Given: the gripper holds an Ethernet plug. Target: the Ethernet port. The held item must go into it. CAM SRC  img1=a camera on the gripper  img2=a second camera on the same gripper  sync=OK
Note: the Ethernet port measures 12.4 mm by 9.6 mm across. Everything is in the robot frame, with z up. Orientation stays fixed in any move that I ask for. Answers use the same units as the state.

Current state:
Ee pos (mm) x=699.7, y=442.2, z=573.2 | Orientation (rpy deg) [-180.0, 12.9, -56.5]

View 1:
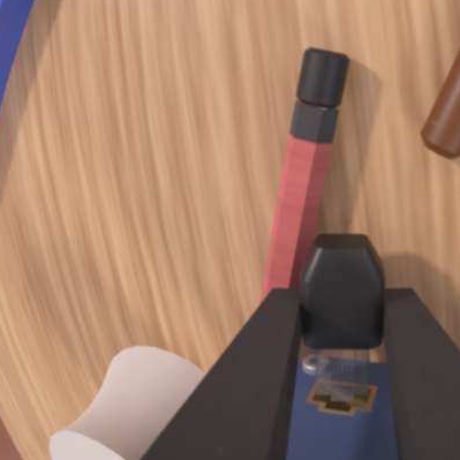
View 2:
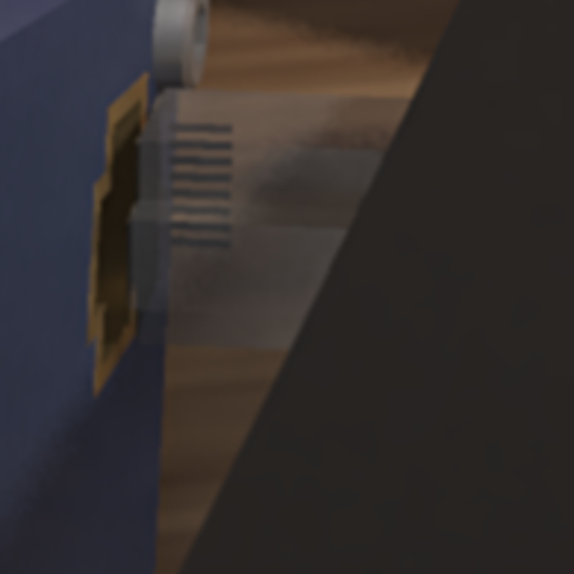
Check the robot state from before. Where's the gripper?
x=699.7, y=442.2, z=573.2
